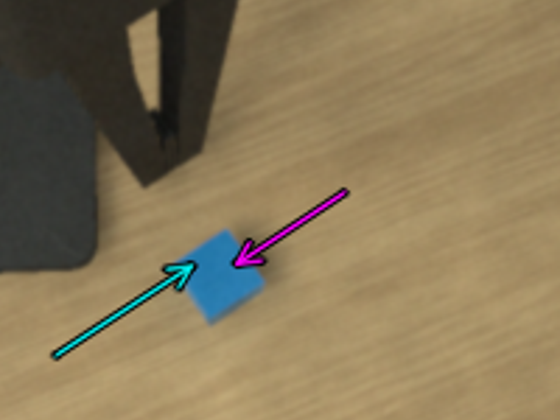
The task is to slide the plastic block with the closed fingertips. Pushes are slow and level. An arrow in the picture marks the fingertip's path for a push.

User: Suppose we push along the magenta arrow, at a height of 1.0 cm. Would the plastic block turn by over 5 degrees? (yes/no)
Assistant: no

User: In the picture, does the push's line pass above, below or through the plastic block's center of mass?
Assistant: Through it

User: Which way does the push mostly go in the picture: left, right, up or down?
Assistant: left
